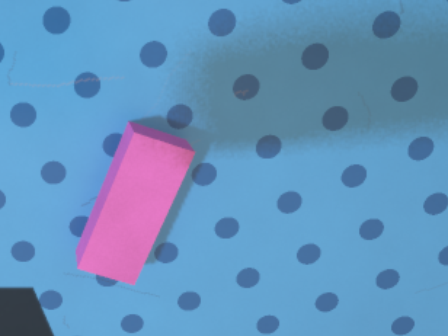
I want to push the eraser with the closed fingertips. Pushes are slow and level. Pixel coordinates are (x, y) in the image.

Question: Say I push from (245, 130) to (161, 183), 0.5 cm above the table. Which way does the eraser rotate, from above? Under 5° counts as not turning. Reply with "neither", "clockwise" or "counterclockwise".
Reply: counterclockwise
